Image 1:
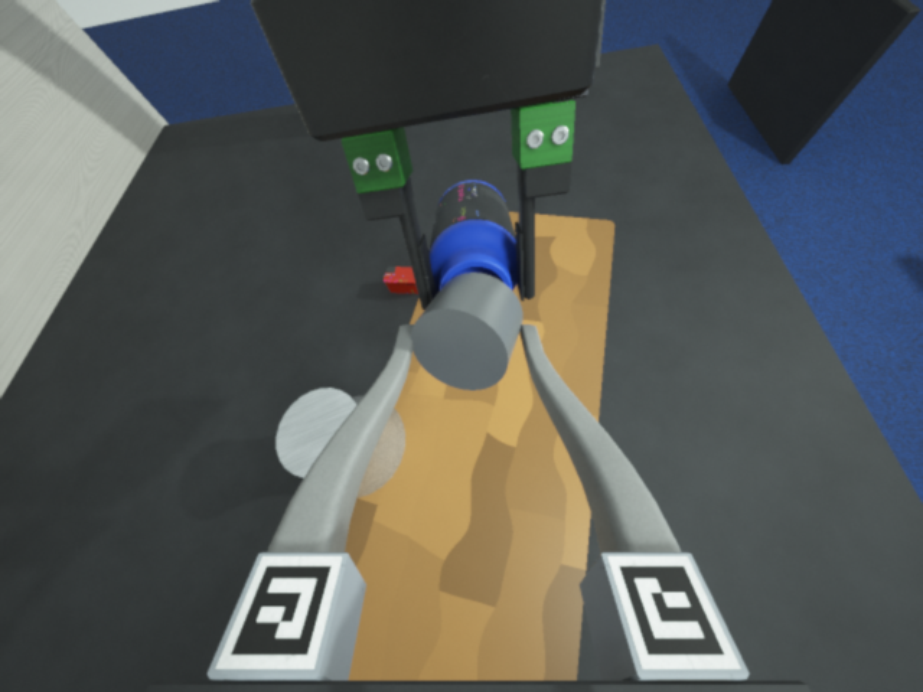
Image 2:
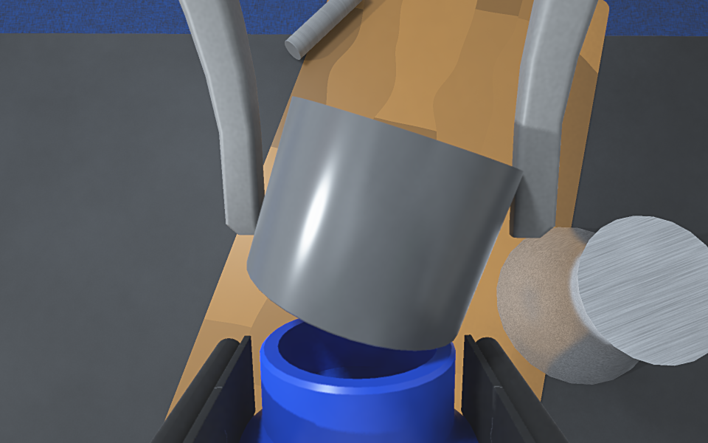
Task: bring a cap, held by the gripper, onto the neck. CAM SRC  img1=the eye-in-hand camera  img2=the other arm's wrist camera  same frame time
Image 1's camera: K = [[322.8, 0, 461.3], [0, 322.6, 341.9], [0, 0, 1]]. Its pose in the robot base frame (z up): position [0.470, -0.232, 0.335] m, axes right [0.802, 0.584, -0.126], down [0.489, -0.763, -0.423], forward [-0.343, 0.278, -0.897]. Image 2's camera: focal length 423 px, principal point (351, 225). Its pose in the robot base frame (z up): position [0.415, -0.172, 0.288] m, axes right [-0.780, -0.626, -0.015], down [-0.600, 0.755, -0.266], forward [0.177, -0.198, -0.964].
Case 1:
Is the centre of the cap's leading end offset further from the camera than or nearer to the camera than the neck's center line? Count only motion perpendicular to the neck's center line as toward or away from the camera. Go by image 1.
further
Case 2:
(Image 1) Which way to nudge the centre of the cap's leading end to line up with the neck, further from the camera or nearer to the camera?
nearer
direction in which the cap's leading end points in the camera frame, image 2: [-0.30, 0.93, 0.21]
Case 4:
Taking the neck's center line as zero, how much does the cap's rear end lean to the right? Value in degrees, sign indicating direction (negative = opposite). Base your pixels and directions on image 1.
-18
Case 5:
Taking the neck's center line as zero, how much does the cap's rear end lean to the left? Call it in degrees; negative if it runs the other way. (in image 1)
18
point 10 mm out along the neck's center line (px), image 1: (476, 306)
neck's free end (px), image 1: (475, 293)
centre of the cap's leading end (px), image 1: (479, 313)
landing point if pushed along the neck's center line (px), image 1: (478, 303)
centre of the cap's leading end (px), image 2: (353, 289)
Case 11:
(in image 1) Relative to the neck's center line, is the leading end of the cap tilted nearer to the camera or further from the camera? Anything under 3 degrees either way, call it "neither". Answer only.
further
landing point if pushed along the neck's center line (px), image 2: (353, 327)
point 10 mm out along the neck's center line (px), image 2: (356, 282)
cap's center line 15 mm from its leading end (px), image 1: (468, 332)
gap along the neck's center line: 7.1 mm
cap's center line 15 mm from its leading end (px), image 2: (380, 210)
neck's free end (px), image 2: (357, 340)
